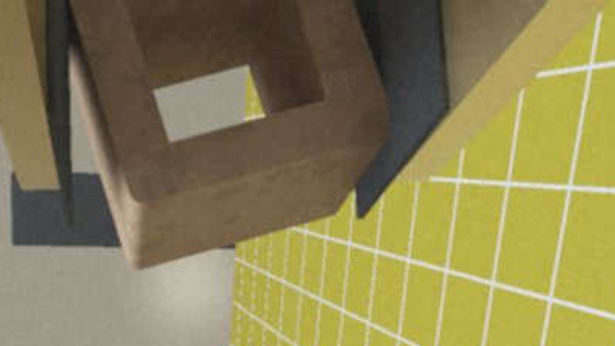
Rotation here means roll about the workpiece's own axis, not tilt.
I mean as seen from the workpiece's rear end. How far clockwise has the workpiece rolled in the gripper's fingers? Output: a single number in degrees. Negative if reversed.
-15
